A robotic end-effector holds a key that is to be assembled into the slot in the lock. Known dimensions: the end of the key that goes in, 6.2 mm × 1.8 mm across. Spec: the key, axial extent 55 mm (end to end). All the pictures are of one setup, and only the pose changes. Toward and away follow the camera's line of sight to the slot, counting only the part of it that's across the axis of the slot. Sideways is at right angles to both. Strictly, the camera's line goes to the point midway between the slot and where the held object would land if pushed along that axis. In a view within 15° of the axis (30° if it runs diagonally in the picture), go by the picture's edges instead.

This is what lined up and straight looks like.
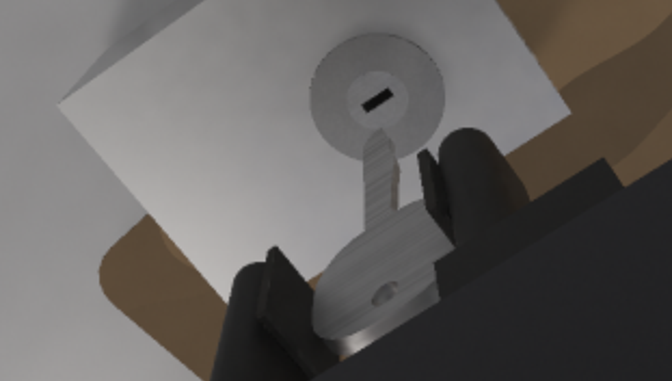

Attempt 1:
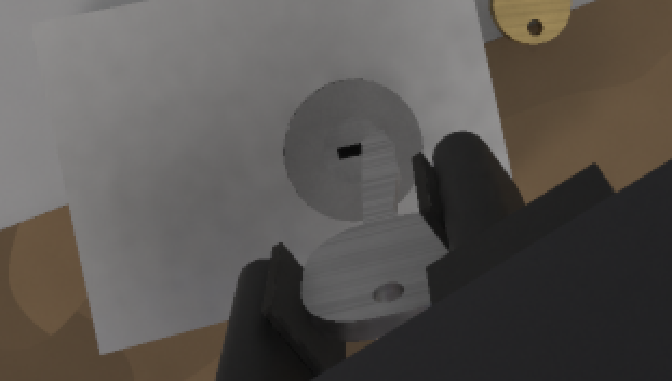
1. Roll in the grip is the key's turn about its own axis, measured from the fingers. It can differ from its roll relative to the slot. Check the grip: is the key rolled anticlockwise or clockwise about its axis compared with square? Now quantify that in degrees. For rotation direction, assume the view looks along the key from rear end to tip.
21° clockwise

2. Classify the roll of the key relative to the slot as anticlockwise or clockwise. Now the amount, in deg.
4° anticlockwise

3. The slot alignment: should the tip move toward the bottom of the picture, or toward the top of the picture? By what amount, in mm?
3.7 mm down

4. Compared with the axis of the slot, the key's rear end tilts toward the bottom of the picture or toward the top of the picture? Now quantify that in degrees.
18° down

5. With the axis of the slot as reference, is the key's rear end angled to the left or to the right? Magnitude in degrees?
10° left

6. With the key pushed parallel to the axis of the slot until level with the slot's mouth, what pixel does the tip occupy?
[367, 130]

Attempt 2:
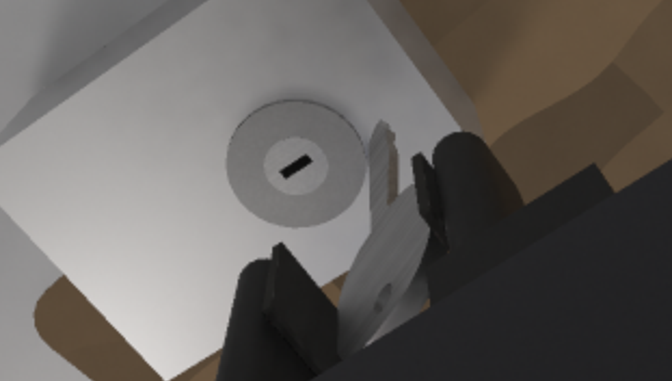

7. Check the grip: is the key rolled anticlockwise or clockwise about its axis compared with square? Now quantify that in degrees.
23° anticlockwise

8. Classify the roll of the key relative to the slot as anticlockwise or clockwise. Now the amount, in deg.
23° anticlockwise

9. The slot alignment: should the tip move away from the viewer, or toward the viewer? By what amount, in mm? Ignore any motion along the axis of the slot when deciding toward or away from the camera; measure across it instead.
13.1 mm away

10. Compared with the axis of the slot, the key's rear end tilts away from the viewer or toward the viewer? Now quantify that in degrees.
0°

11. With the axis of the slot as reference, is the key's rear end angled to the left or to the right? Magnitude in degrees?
0°

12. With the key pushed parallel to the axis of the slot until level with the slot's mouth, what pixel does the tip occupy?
[380, 107]

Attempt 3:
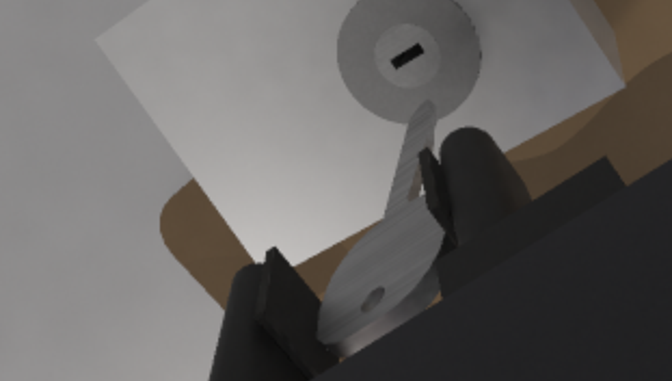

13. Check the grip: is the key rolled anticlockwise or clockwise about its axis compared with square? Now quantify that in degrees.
8° anticlockwise

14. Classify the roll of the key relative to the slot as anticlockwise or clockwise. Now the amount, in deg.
7° anticlockwise

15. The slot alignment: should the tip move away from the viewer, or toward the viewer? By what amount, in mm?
3.7 mm toward

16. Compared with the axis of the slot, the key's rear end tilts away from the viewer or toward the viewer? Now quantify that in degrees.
7° away

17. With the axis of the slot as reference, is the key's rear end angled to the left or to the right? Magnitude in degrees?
5° right

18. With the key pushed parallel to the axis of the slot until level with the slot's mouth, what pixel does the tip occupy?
[434, 90]

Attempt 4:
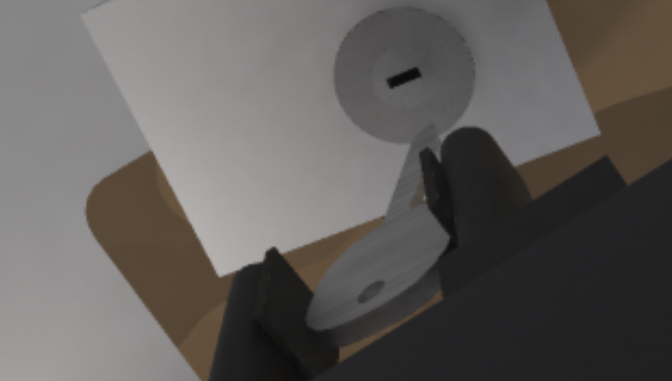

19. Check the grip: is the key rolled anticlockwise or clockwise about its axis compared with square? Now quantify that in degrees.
0°

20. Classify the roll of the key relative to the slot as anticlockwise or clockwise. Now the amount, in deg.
11° anticlockwise

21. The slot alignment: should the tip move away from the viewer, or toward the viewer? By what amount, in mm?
5.1 mm toward

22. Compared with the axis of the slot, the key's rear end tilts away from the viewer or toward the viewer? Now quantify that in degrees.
3° away

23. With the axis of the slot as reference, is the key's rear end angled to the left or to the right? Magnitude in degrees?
7° left

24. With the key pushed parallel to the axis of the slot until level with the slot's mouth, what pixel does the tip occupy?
[432, 105]

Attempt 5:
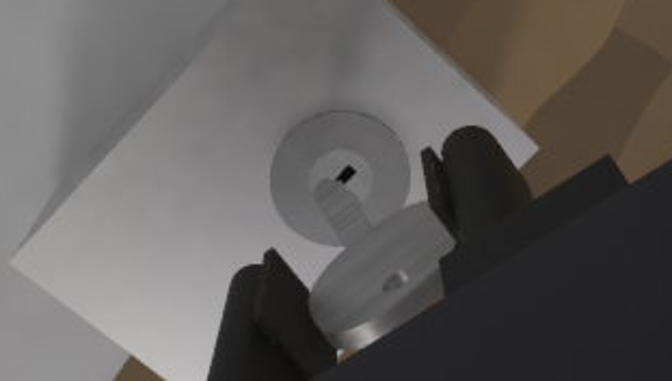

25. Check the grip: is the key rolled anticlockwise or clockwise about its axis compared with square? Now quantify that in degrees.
2° clockwise

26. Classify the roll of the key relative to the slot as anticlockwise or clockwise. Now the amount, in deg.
13° clockwise

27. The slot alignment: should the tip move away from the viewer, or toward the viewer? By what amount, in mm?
3.2 mm away

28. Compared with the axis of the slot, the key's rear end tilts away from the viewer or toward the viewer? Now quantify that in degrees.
5° toward

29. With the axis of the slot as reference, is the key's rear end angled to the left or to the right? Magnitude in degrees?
8° right

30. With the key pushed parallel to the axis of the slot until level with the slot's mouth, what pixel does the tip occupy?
[322, 167]

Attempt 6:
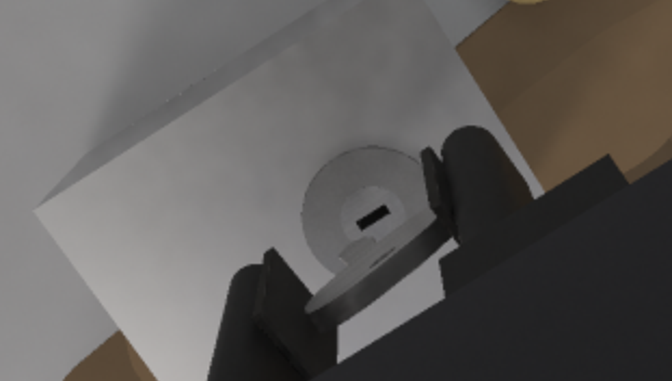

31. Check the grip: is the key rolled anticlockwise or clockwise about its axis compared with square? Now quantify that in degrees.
4° anticlockwise

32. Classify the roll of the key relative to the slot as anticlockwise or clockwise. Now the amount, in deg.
3° anticlockwise

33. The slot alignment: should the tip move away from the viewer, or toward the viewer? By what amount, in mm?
1.8 mm toward

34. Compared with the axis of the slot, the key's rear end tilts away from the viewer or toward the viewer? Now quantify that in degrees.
20° toward

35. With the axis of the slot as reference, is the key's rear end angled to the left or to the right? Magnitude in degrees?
5° right

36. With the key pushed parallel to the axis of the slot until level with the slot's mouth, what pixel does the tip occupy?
[352, 228]

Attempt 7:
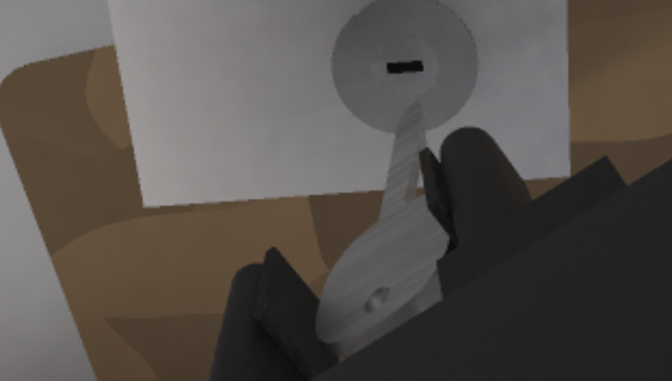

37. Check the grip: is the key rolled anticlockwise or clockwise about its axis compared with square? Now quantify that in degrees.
5° anticlockwise

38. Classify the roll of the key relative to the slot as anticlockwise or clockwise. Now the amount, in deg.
35° anticlockwise

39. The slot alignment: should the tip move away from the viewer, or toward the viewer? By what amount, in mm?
4.9 mm toward

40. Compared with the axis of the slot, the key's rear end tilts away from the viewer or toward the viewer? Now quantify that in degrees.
5° away

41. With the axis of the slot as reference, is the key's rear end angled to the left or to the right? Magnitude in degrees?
8° left

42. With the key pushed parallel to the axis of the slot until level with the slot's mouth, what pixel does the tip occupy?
[415, 91]
